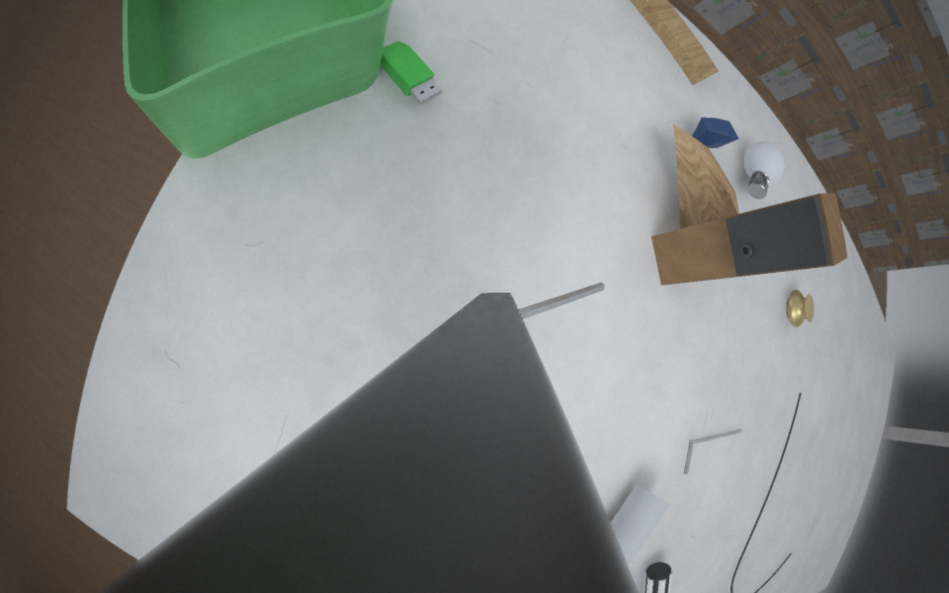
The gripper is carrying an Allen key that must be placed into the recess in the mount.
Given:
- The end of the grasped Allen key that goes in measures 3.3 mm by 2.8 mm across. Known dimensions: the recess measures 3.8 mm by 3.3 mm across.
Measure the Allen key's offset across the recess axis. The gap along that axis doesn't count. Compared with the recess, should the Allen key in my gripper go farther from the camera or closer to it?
It should go closer to the camera.
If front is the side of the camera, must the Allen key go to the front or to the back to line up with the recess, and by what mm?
To the front, 6.3 mm.
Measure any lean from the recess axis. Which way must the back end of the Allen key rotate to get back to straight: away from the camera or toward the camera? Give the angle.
Away from the camera, 21°
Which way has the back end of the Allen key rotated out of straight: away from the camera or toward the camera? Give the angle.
Toward the camera, 21°
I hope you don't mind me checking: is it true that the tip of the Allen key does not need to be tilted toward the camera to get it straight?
No
